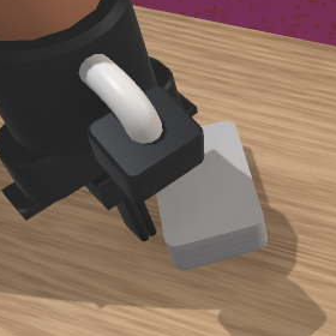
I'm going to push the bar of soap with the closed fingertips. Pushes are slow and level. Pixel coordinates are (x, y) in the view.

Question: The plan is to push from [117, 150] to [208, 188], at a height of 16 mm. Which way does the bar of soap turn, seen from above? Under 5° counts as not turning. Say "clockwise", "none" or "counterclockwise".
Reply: clockwise
